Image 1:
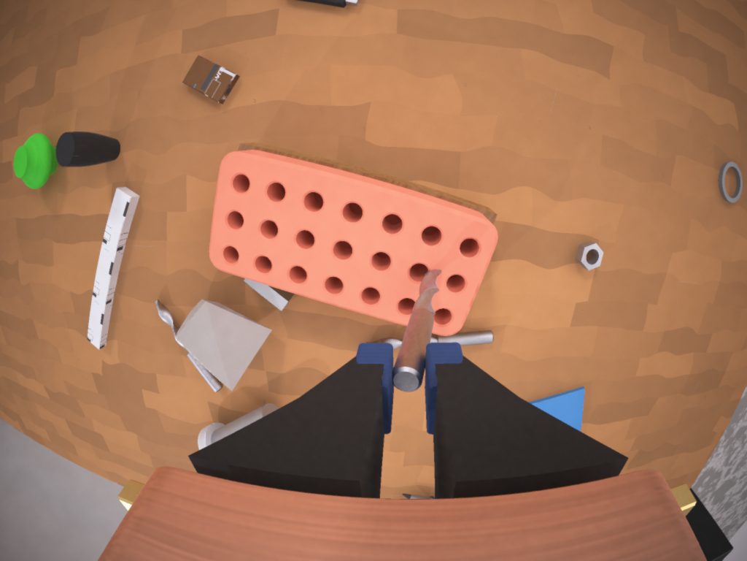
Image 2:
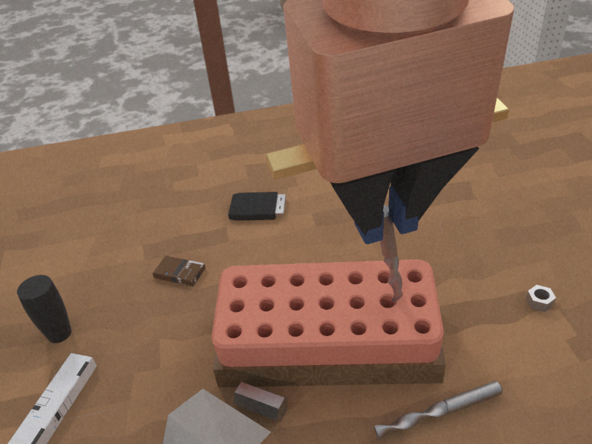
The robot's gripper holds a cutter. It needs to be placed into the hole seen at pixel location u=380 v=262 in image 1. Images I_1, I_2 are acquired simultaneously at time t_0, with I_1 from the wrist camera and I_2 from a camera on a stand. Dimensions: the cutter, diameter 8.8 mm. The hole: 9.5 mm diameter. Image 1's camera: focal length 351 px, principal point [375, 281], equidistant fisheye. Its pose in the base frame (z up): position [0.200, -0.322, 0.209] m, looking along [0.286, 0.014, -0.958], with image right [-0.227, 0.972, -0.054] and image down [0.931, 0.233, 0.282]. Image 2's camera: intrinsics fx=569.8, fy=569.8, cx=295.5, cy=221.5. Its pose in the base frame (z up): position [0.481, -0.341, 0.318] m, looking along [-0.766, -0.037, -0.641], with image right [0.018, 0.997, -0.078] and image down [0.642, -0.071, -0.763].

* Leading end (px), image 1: [433, 273]
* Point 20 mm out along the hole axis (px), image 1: [377, 277]
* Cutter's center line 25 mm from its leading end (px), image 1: [428, 294]
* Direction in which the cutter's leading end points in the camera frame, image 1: [0.23, -0.37, 0.90]
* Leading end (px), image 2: [397, 296]
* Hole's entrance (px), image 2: [356, 301]
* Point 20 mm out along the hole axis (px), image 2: [356, 282]
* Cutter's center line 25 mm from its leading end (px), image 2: [393, 274]
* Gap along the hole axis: 0.8 mm
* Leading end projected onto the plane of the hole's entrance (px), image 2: [397, 297]
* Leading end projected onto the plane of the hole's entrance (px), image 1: [433, 272]
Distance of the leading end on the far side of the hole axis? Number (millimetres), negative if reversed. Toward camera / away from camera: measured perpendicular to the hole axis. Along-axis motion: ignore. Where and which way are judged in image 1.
+5.5
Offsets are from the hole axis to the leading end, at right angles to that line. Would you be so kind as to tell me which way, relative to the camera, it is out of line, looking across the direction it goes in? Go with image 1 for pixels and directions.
Away from the camera
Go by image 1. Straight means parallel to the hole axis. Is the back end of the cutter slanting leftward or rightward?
It slants leftward.
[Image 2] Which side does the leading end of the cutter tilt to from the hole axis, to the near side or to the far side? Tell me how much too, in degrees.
3° to the far side
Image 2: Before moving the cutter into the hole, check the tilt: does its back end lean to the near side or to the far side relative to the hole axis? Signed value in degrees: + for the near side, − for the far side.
+3
